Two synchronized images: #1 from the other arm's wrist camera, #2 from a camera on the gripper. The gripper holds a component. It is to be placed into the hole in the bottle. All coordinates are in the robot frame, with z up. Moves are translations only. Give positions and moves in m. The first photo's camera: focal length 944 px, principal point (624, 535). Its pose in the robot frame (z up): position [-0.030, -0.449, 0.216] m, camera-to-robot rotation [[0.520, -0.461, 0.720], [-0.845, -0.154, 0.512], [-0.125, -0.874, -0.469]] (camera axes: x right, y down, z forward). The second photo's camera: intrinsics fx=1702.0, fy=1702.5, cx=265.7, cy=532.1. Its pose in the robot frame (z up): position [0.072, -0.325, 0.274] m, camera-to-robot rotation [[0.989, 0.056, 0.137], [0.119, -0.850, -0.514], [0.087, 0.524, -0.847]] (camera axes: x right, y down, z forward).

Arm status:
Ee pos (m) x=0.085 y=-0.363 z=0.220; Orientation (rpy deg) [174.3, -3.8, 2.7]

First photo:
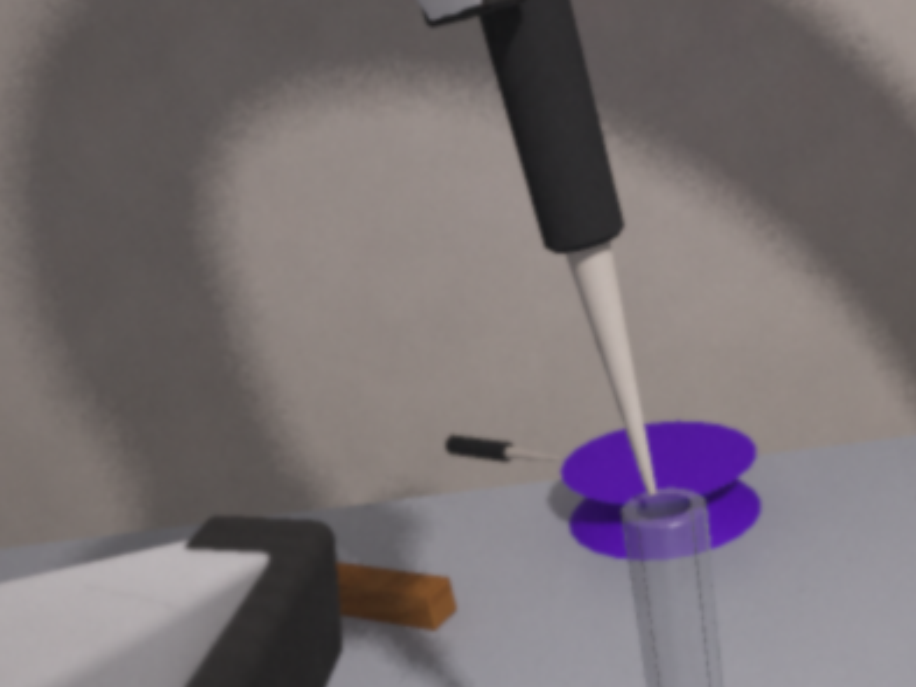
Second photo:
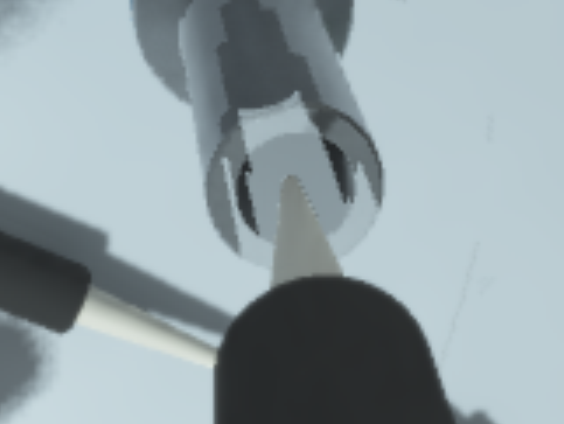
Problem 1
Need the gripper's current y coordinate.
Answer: -0.363
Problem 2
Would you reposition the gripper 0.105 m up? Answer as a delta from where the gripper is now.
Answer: x=0.000 y=0.000 z=0.105
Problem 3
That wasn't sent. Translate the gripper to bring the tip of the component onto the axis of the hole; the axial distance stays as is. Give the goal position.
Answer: x=0.086 y=-0.364 z=0.220
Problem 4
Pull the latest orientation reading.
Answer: [174.3, -3.8, 2.7]
